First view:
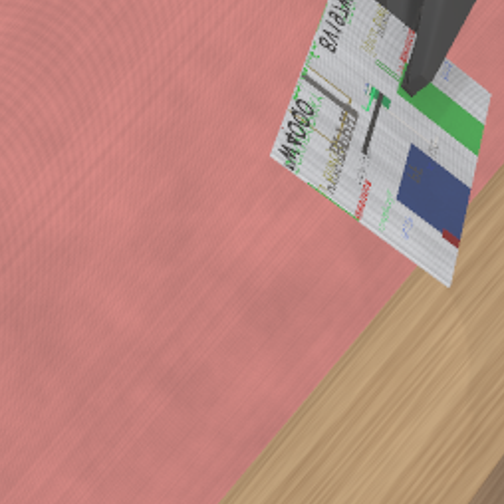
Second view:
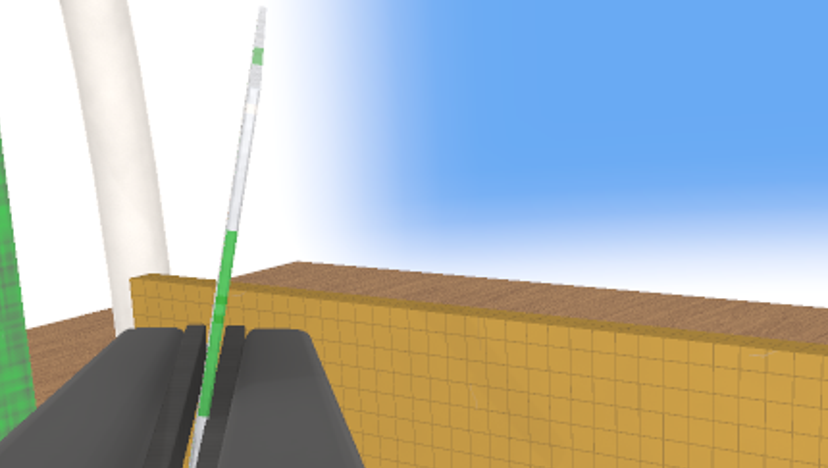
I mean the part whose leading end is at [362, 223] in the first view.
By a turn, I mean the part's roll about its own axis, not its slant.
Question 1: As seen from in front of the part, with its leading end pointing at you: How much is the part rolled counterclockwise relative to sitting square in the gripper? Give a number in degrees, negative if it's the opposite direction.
9
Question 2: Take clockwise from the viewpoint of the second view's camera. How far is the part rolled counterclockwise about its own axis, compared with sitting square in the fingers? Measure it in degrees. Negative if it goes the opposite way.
-9
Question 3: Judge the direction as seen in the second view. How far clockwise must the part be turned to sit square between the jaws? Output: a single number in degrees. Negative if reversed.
-9
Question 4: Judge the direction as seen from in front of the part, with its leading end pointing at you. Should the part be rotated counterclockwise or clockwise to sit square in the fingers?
clockwise
